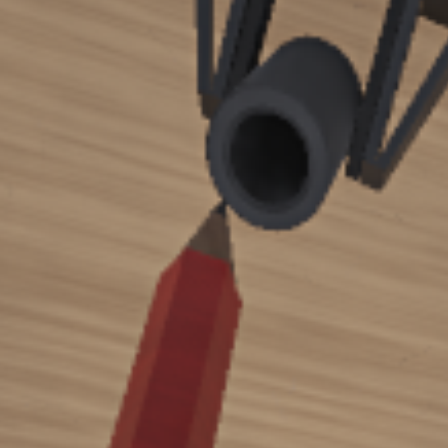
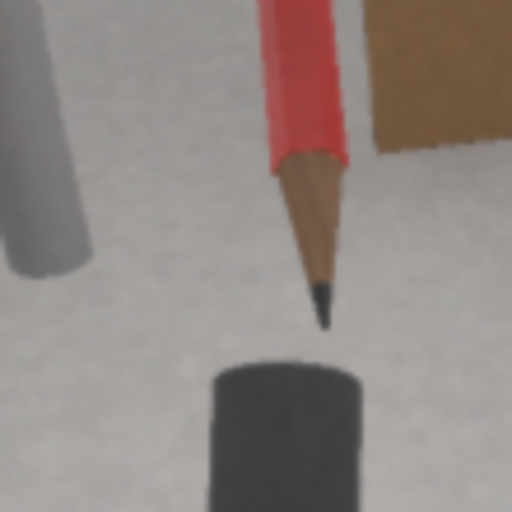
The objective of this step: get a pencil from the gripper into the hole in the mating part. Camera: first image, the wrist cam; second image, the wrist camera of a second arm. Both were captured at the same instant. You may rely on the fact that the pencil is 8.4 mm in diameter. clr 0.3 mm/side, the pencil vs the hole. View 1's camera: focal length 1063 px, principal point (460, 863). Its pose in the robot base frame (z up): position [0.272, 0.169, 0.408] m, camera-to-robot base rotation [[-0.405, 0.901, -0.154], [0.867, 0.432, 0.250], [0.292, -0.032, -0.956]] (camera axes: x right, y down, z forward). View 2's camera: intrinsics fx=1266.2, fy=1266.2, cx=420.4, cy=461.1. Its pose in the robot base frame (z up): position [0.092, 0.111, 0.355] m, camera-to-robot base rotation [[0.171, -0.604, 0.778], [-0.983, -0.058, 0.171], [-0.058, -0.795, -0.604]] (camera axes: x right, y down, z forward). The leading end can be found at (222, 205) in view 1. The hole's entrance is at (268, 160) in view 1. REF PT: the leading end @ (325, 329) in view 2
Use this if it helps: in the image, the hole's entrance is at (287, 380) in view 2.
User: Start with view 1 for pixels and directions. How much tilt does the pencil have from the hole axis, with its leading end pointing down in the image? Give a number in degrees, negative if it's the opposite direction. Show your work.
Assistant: Leading end at (222, 205)
30 mm back along its center line: (187, 348)
If it were straight, that would be at (158, 287)
The difference has a component of 63.0 px down in the image
At about 11.64 px/mm, that's 63.0 / 11.64 = 5.4 mm
Its rear end leans asin(5.4 / 30) = 10° that way, so its leading end points up in the image
Final answer: -10
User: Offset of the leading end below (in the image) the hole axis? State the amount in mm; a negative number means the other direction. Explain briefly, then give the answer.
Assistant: Leading end at (222, 205), hole at (268, 160)
Gap along the axis ≈ 6.6 mm
Pushed straight in, it lands at (233, 190)
Its miss has a component of 30.2 px down in the image
Scale that way ≈ 10.19 px/mm
Offset = 30.2 / 10.19 = 3.0 mm
Final answer: +3.0
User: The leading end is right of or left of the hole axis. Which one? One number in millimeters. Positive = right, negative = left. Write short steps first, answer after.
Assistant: Leading end at (222, 205), hole at (268, 160)
Gap along the axis ≈ 6.6 mm
Pushed straight in, it lands at (233, 190)
Its miss has a component of 38.4 px left
Scale that way ≈ 8.62 px/mm
Offset = 38.4 / 8.62 = 4.5 mm
Final answer: -4.5
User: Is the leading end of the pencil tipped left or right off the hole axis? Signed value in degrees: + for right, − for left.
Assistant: -3
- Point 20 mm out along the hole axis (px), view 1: (235, 205)
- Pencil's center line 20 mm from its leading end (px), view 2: (309, 161)
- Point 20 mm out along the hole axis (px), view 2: (292, 187)
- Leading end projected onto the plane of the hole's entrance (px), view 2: (323, 392)
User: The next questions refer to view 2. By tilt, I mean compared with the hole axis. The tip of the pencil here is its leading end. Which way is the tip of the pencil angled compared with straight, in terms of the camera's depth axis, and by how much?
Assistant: Toward the camera, 9°
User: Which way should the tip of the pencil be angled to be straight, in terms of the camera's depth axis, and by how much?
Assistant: Away from the camera, 9°
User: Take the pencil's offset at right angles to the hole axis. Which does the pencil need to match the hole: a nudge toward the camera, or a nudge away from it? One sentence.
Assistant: It needs a nudge toward the camera.
